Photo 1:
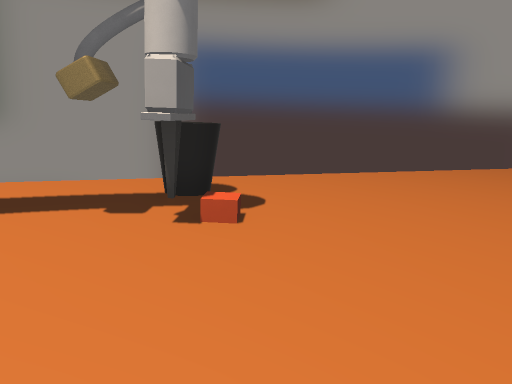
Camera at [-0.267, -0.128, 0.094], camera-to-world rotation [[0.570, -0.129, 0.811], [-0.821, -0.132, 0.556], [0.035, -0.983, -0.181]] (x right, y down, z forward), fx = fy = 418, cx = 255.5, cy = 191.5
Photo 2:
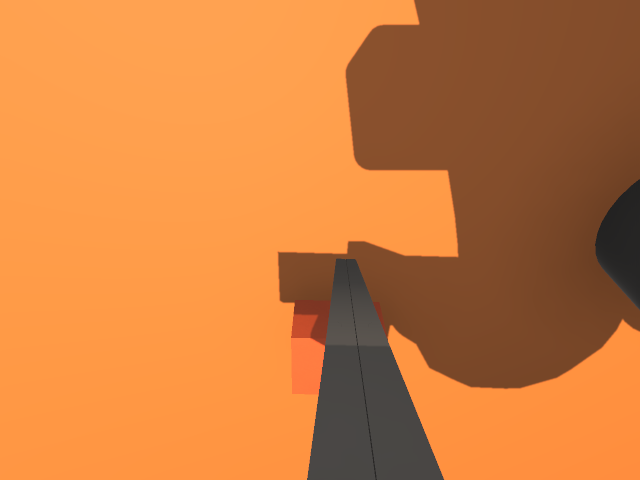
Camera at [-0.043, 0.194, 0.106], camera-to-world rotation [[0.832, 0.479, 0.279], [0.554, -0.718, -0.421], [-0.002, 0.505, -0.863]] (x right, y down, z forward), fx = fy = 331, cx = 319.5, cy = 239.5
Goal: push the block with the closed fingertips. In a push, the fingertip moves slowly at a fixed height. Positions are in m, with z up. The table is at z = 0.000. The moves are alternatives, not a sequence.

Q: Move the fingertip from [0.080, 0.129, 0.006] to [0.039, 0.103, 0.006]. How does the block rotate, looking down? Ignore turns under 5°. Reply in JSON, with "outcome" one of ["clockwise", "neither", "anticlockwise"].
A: {"outcome": "clockwise"}

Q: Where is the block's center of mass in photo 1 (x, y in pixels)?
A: [221, 206]

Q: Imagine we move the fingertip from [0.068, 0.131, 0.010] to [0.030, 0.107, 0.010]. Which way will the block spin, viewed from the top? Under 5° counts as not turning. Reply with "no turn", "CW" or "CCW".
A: CW

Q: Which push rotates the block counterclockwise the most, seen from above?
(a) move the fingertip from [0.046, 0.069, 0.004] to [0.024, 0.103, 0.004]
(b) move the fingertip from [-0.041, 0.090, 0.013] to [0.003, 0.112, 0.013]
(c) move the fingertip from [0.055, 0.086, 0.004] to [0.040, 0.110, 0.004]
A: (c)

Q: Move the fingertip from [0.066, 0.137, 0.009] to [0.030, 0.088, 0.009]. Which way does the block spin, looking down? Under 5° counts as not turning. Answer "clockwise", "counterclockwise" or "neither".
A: clockwise

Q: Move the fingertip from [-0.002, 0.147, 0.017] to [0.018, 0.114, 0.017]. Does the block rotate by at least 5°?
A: No

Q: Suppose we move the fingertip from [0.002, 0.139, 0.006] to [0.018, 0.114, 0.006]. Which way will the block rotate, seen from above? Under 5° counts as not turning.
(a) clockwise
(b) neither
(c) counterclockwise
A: b

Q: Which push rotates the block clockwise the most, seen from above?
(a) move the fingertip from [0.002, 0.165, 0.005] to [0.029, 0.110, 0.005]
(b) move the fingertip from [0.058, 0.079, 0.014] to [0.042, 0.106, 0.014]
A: (a)

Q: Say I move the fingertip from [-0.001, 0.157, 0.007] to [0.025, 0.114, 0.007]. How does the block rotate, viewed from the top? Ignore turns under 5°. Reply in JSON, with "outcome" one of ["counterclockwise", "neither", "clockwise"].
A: {"outcome": "clockwise"}

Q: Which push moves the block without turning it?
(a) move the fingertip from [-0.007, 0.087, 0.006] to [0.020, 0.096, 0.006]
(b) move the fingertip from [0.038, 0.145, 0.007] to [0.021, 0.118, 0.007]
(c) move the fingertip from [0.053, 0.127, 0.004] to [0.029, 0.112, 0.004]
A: (c)

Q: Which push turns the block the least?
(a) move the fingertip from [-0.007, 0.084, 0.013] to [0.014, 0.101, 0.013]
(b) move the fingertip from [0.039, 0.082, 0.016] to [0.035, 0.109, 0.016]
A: (a)
